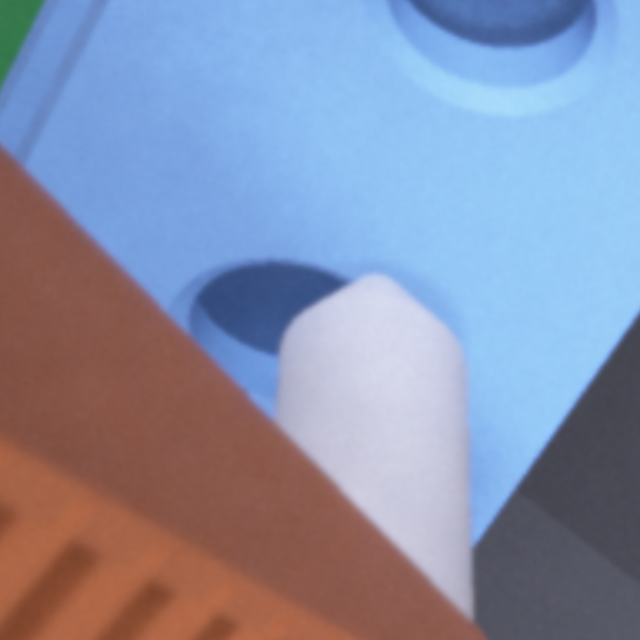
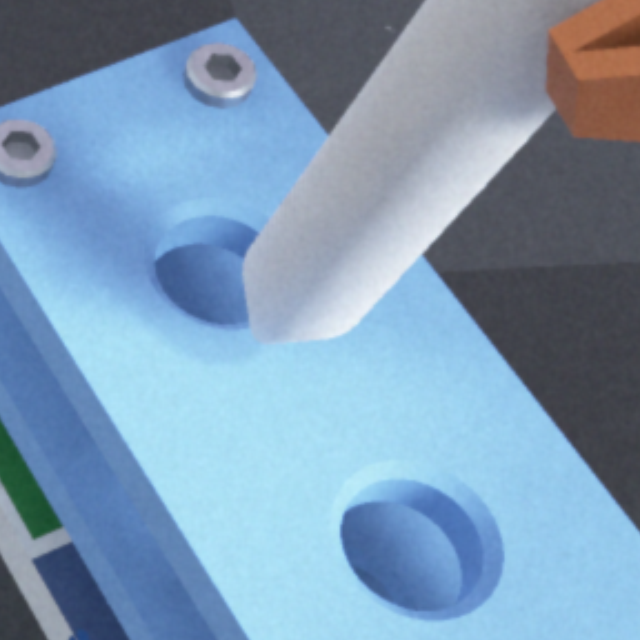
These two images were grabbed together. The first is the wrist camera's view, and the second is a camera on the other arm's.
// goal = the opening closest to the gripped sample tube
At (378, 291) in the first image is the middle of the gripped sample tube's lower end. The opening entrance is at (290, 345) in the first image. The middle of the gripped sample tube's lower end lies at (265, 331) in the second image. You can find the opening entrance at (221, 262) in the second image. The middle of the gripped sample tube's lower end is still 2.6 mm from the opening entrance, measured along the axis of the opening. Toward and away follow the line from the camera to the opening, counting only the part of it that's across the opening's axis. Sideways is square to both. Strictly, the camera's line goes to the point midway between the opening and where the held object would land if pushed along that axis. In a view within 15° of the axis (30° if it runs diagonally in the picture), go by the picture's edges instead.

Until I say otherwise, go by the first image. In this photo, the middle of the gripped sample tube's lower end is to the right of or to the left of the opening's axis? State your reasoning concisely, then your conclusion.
Tip at (378, 291), opening at (290, 345)
Gap along the axis ≈ 2.6 mm
Pushed straight in, it lands at (378, 266)
Its miss has a component of 85.3 px right
Scale that way ≈ 19.02 px/mm
Offset = 85.3 / 19.02 = 4.5 mm
So: Right
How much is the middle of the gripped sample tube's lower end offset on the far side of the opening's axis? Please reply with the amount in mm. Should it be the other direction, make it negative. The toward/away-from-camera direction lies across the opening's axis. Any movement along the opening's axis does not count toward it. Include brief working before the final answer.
The first image: tip at (378, 291), opening at (290, 345)
The second image: tip at (265, 331), opening at (221, 262)
Let g be the gap along the axis, d the offset away from the first image's camera, and s the offset to the right in the first image
s ≈ 4.5 mm
In the first image it looks -4.0 mm out along the axis: 0.61 g + 0.79 d - 0.02 s = -4.0
In the second image it looks 5.3 mm across the axis (right is positive): -0.96 d - 0.29 s = 5.3
Solving: g = 2.5 mm, d = -6.9 mm
So: -6.9
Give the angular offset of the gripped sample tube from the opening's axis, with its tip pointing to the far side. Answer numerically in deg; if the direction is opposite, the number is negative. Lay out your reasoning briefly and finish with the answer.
If it were straight, the gripped sample tube would be seen about 36° from end-on
It's seen about 30° from end-on
Its rear end leans 36 - 30 = 6° to the near side, so its tip points to the far side
So: 6
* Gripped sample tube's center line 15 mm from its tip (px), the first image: (373, 430)
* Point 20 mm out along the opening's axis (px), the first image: (276, 563)
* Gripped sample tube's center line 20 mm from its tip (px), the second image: (368, 203)
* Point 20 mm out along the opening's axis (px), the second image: (288, 115)
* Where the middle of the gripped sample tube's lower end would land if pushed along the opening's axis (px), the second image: (256, 346)
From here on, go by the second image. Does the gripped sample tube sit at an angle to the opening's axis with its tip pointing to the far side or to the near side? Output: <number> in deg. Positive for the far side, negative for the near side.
1
